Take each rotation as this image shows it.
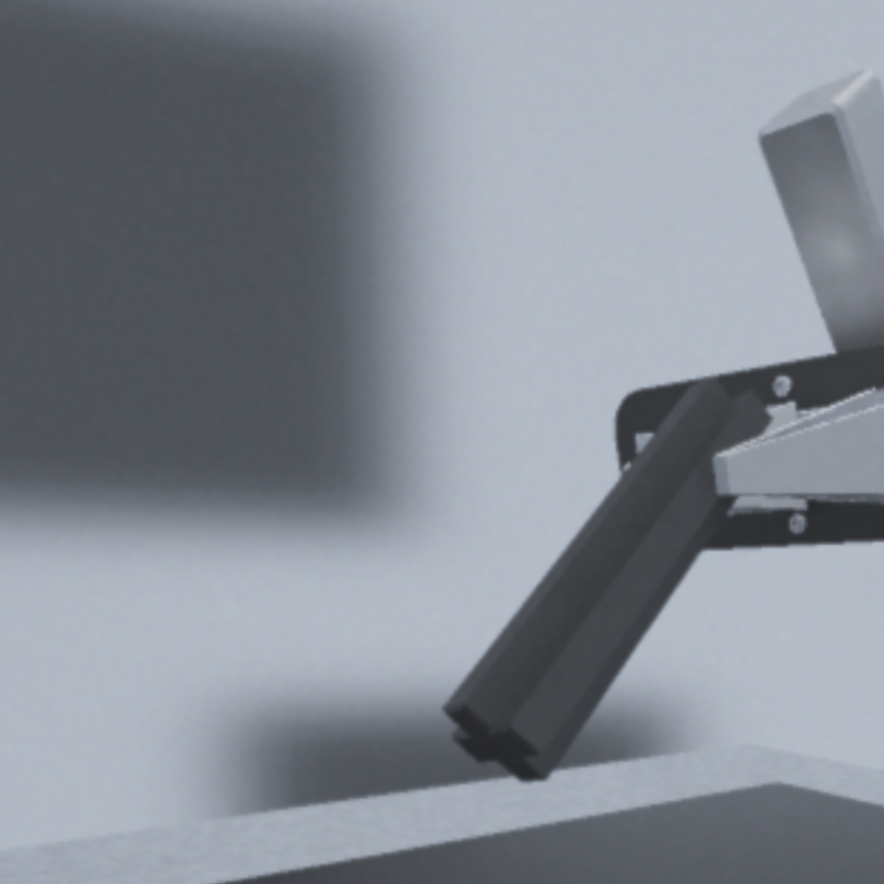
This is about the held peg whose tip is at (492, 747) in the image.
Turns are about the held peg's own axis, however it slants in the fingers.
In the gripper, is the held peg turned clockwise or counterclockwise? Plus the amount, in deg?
counterclockwise, 13°
